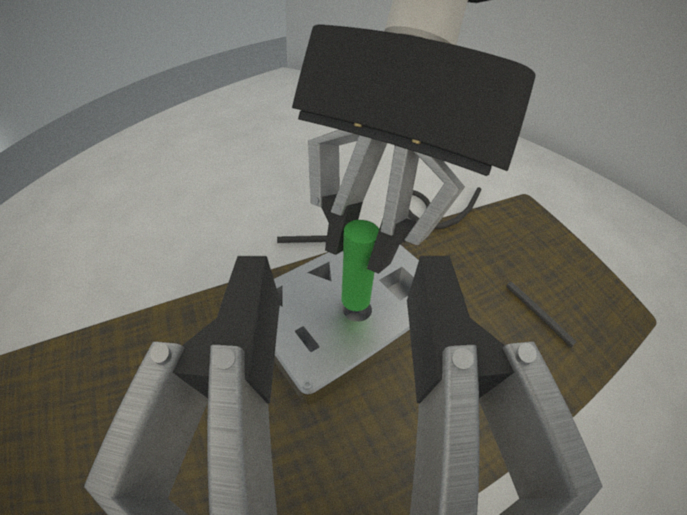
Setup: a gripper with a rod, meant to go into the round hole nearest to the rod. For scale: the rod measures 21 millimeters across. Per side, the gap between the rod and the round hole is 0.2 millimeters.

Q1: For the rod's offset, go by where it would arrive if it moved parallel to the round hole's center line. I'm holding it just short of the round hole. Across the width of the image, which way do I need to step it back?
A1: To the right.
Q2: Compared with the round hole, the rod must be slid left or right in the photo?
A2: Right
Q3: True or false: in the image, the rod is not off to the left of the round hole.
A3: False
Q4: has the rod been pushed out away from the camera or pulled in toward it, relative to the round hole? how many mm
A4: pushed out away from the camera, 4.3 mm
